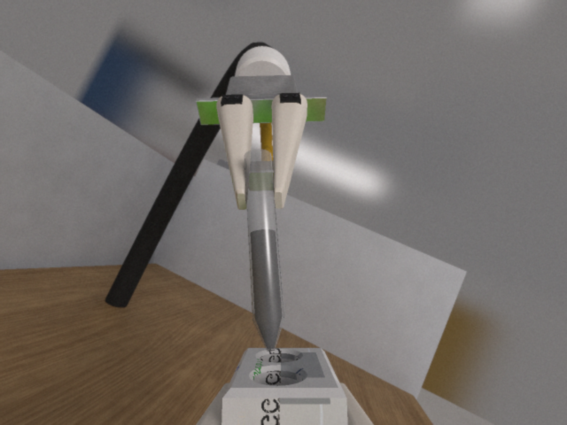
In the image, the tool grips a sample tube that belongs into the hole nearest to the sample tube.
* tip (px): (270, 350)
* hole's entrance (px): (279, 355)
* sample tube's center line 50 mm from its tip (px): (264, 251)
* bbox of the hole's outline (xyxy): [259, 349, 299, 361]
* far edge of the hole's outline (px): (279, 349)
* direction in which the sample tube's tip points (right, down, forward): [0.09, 0.95, -0.30]
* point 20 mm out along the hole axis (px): (279, 312)
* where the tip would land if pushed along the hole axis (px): (270, 355)
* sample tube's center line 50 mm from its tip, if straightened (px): (271, 249)

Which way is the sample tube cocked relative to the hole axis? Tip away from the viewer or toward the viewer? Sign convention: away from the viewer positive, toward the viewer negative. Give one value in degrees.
-7

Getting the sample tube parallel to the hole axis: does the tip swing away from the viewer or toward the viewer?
away
